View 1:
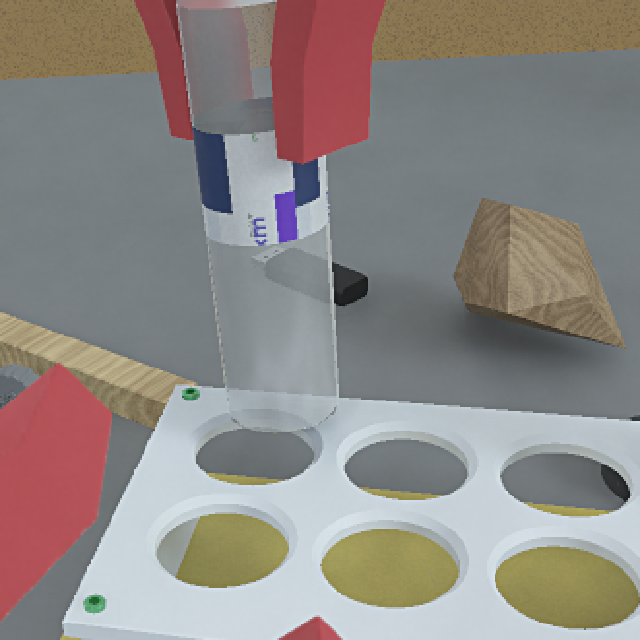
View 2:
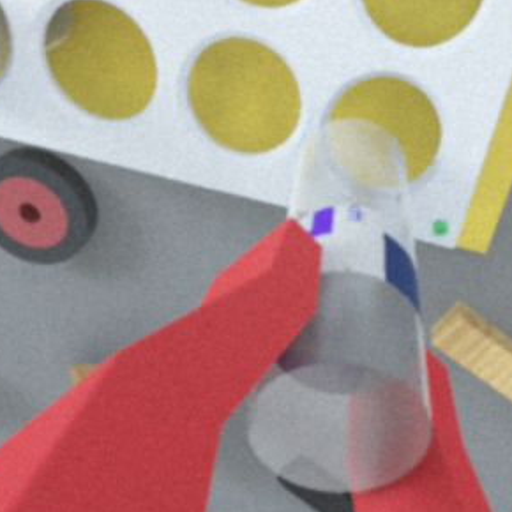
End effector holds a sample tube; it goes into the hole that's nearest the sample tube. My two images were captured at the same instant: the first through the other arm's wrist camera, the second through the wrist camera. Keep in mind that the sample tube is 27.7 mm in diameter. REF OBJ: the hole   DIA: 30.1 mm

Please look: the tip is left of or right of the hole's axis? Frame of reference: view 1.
right
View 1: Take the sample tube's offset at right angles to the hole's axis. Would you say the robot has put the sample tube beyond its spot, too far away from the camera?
Yes
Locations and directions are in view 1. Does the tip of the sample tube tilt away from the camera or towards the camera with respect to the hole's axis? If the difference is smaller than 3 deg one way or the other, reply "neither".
towards
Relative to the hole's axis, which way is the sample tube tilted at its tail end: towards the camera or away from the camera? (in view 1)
away
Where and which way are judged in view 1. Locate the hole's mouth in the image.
(254, 445)
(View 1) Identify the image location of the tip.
(283, 408)
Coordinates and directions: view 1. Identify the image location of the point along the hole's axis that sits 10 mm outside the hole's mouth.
(253, 410)
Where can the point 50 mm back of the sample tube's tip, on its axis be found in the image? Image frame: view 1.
(265, 206)
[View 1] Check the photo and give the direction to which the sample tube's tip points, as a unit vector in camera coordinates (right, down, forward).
[0.12, 0.80, 0.59]
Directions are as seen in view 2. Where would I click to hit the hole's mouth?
(383, 138)
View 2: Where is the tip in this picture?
(352, 169)
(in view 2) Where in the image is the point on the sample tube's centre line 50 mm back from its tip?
(347, 276)
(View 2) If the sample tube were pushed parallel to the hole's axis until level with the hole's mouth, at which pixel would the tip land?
(354, 161)
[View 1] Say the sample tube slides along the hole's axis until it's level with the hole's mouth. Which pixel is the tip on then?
(284, 429)
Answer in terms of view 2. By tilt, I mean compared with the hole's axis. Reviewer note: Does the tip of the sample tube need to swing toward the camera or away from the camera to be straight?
The tip needs to swing 3° away from the camera.
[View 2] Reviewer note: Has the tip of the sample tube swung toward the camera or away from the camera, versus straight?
The tip has swung 3° toward the camera.
